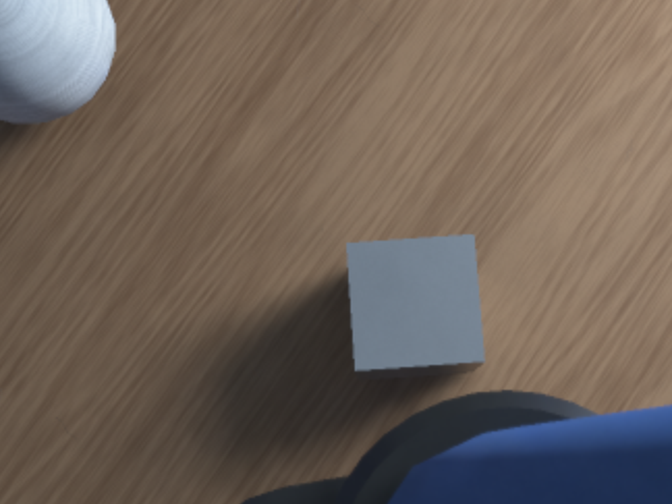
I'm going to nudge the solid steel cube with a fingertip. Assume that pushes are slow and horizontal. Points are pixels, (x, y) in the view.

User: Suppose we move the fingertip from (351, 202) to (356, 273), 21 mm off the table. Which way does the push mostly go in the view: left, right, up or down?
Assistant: down

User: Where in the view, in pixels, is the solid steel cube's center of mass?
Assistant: (413, 311)

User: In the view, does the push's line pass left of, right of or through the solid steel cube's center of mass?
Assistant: Left of it

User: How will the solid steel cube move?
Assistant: It slides, and turns counterclockwise by about 15° (seen from above).
